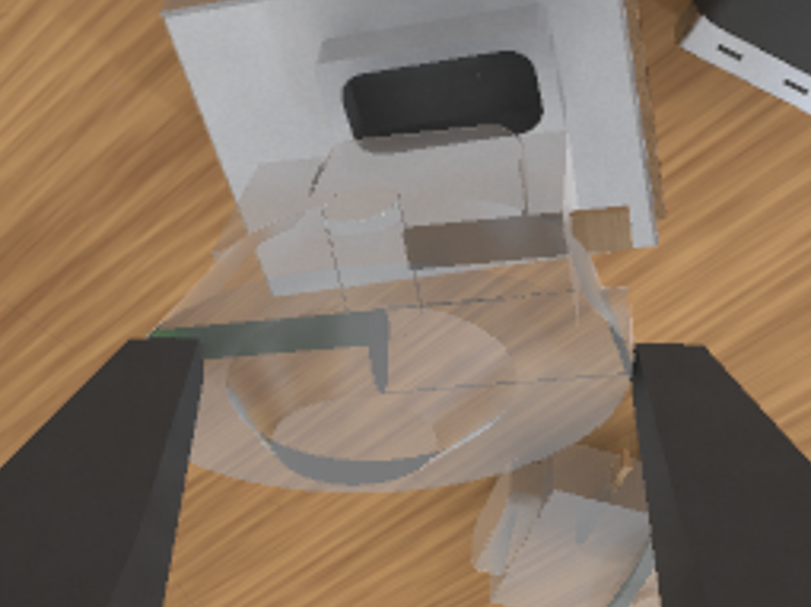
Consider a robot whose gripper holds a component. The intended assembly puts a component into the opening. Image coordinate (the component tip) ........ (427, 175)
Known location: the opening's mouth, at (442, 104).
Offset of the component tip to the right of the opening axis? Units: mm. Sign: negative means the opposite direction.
-1.1
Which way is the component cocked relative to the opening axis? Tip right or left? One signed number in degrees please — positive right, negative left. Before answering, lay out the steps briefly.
Tip at (427, 175)
50 mm back along its center line: (374, 366)
If it were straight, that would be at (398, 420)
The difference has a component of 28.8 px left
At about 8.69 px/mm, that's 28.8 / 8.69 = 3.3 mm
Its rear end leans asin(3.3 / 50) = 4° that way, so its tip points right
Final answer: +4
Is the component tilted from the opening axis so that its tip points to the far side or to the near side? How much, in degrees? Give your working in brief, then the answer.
Tip at (427, 175)
50 mm back along its center line: (374, 366)
If it were straight, that would be at (398, 420)
The difference has a component of 47.4 px to the near side
At about 6.17 px/mm, that's 47.4 / 6.17 = 7.7 mm
Its rear end leans asin(7.7 / 50) = 9° that way, so its tip points to the far side
Final answer: 9 degrees to the far side
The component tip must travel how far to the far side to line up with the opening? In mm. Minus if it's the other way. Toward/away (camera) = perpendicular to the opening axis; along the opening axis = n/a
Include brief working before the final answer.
Tip at (427, 175), opening at (442, 104)
Gap along the axis ≈ 14.8 mm
Pushed straight in, it lands at (433, 121)
Its miss has a component of 17.7 px to the far side
Scale that way ≈ 5.5 px/mm
Offset = 17.7 / 5.5 = 3.2 mm
Final answer: -3.2
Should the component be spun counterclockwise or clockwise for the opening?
Counterclockwise
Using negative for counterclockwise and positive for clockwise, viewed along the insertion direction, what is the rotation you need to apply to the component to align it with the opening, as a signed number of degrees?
-2°
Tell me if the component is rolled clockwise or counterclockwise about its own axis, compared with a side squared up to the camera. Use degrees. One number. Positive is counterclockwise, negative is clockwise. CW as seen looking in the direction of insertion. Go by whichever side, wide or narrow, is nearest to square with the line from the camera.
+24
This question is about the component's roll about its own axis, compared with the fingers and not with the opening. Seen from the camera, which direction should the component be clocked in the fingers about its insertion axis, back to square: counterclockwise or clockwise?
clockwise
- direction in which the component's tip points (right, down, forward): [0.09, -0.50, 0.86]
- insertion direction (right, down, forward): [0.04, -0.64, 0.77]
